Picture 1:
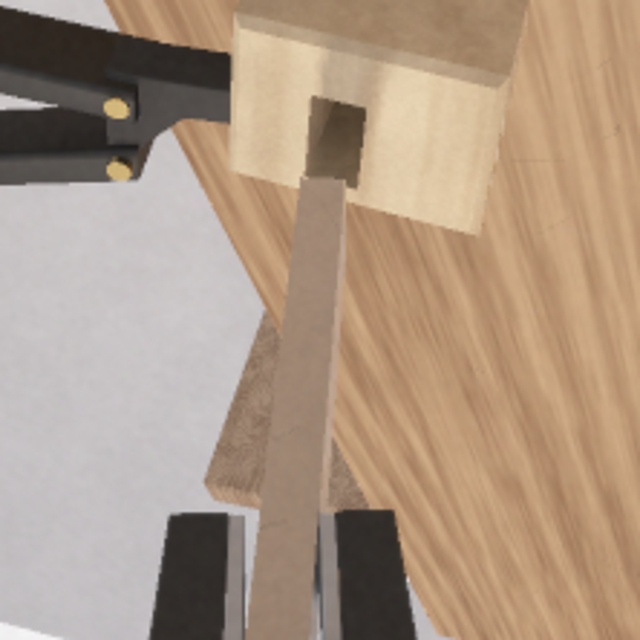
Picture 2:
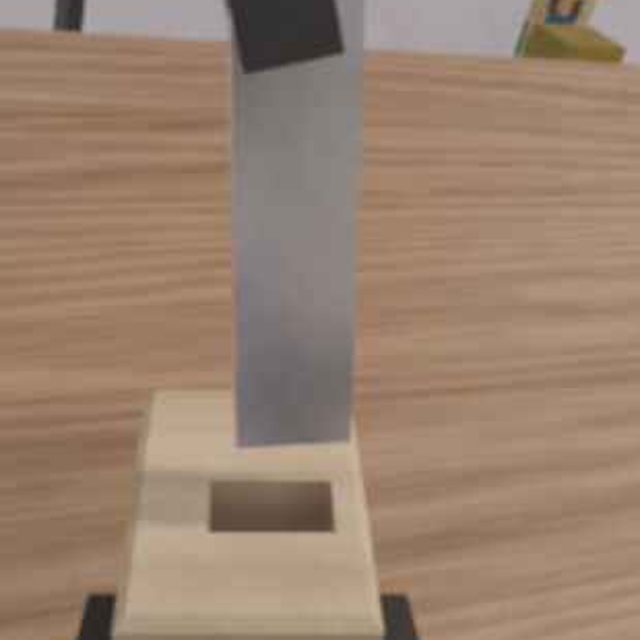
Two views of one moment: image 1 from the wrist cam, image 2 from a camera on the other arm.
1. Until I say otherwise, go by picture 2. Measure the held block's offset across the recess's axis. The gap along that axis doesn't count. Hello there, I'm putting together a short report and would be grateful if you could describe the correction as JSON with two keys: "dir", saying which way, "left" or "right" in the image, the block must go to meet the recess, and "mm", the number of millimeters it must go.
{"dir": "left", "mm": 2.3}
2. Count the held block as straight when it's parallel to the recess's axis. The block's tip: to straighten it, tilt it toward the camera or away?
Away, by 12°.
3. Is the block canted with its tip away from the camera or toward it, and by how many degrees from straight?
Tip toward the camera, 12°
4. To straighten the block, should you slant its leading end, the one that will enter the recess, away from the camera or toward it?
away
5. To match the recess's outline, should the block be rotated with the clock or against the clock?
with
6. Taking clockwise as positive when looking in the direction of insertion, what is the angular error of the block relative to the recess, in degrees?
-5°
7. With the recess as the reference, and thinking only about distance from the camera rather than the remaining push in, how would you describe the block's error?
Further from the camera than the target
